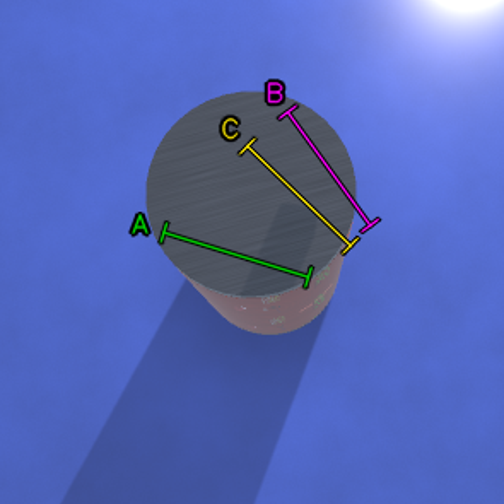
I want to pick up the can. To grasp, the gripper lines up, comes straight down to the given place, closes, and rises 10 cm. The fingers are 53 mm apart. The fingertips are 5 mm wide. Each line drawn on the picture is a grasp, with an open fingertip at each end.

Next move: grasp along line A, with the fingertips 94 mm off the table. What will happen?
A finger hits the can on the way in.
